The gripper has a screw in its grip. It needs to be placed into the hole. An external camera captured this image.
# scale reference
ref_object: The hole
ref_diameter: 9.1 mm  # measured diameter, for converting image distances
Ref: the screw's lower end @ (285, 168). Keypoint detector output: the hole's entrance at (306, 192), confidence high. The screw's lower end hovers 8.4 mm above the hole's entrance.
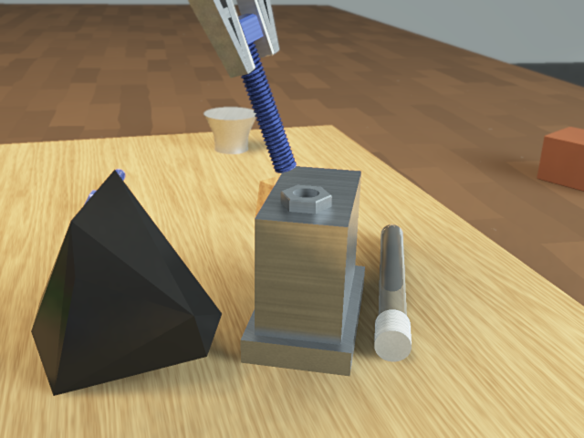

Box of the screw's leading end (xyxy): [275, 163, 296, 173]
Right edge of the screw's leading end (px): (296, 165)
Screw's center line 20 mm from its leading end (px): (266, 112)
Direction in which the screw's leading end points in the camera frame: [0.31, 0.86, 0.40]
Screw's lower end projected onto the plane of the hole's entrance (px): (285, 191)
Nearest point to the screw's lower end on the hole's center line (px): (307, 169)
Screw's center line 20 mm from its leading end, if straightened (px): (286, 109)
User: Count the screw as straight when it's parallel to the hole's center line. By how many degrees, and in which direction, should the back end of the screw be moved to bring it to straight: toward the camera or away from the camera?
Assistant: 3°, away from the camera
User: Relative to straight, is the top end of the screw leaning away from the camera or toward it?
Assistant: It leans 3 degrees toward the camera.
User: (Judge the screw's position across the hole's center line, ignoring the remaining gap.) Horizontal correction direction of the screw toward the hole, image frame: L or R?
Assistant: R
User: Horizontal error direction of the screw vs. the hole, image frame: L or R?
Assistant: L
